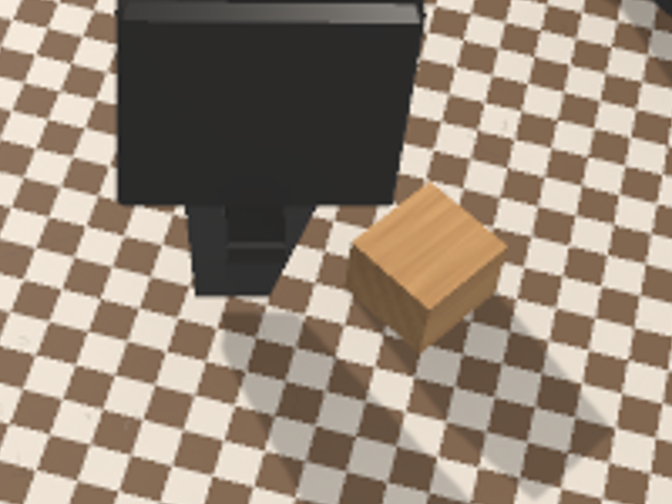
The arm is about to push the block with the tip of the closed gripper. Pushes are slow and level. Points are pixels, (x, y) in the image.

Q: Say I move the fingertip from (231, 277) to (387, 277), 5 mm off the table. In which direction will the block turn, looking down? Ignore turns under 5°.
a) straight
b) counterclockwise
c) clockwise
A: a
